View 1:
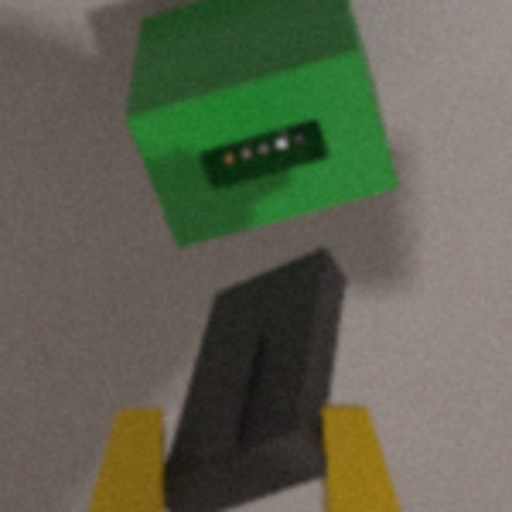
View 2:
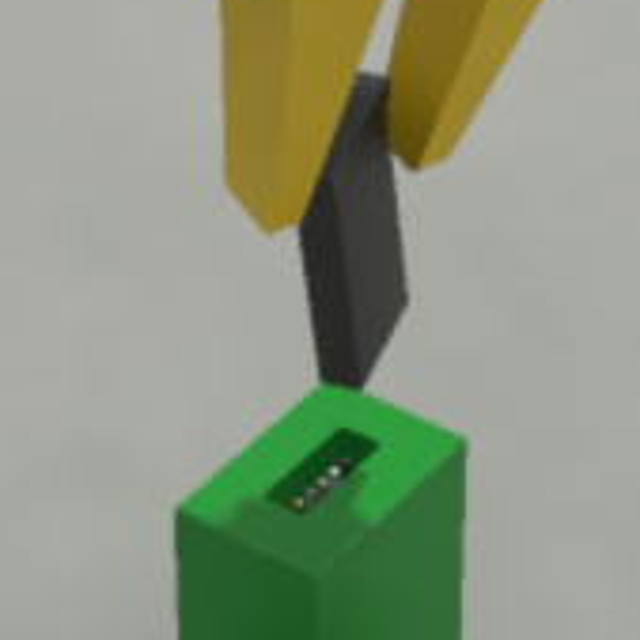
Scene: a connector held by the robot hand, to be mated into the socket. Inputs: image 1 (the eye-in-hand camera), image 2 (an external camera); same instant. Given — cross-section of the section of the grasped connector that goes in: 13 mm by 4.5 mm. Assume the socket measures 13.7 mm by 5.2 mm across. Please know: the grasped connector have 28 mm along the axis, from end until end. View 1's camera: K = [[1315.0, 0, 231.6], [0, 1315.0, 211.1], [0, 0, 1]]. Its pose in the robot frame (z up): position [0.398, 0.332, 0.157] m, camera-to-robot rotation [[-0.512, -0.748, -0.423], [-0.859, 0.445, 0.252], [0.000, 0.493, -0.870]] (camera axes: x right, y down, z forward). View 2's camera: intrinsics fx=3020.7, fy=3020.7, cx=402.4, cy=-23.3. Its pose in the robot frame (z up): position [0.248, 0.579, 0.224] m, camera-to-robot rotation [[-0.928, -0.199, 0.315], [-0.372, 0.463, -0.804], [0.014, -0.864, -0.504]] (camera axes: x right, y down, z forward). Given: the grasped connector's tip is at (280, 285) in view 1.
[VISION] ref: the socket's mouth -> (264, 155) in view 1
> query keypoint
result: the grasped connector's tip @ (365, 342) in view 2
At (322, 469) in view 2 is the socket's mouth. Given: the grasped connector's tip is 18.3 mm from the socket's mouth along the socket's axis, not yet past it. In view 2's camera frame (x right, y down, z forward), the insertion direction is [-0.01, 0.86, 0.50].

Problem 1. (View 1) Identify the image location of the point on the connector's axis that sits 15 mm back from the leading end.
(259, 381)

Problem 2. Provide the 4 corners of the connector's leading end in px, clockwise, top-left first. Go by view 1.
(213, 292), (326, 244), (348, 279), (236, 325)

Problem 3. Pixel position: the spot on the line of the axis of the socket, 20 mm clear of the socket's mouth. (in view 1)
(268, 250)

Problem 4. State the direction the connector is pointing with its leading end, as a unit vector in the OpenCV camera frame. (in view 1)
[0.15, -0.52, 0.84]

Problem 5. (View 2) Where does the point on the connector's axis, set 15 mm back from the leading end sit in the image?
(349, 226)

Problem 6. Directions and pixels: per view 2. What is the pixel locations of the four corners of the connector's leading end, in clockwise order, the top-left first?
(367, 293), (410, 301), (362, 394), (317, 385)

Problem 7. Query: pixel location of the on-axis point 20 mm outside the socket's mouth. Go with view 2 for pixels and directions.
(323, 307)

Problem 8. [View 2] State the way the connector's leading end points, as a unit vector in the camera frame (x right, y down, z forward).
[0.09, 0.79, 0.61]

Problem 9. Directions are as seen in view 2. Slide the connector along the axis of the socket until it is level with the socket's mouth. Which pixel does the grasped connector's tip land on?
(363, 491)

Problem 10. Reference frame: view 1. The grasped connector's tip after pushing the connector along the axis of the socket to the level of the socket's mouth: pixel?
(274, 196)

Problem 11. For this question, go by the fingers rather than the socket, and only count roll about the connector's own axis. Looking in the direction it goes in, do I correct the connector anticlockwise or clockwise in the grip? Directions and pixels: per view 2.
clockwise

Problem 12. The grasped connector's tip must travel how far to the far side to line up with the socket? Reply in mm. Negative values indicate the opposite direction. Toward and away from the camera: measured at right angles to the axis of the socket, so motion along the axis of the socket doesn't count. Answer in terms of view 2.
3

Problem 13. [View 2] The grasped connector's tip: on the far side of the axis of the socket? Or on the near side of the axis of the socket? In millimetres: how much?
3 mm to the near side

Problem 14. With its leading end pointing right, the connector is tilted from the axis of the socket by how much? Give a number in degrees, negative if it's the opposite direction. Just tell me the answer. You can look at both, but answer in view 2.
6

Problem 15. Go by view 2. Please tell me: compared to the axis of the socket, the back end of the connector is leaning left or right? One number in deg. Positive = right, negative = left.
-6

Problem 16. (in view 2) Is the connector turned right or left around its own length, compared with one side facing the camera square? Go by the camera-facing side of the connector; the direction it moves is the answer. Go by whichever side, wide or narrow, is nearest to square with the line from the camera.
left

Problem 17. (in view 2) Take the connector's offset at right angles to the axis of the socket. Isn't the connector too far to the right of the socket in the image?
Yes

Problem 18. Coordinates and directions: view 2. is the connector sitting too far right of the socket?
yes

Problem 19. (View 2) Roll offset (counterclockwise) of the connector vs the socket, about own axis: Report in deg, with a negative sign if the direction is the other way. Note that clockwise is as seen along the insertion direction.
14

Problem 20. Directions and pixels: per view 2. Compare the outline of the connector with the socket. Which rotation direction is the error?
Counterclockwise

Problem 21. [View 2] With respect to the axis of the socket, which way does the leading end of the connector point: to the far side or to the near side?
far side

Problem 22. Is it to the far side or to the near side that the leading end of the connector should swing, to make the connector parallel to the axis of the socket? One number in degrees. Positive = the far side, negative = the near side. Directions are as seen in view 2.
-7

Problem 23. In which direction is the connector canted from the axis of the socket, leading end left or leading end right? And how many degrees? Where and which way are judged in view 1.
9 degrees right

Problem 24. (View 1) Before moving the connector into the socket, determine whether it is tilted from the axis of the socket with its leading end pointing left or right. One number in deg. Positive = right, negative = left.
9
